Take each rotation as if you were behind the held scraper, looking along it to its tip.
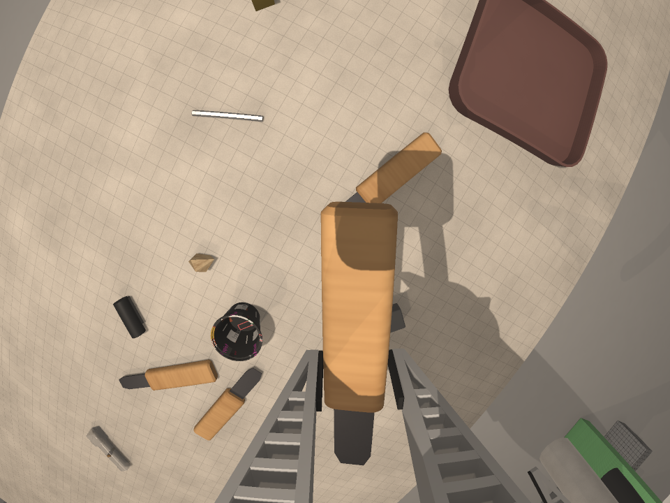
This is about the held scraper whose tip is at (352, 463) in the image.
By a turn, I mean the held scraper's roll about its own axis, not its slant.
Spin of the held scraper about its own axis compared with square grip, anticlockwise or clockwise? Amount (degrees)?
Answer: Clockwise, 9.7°
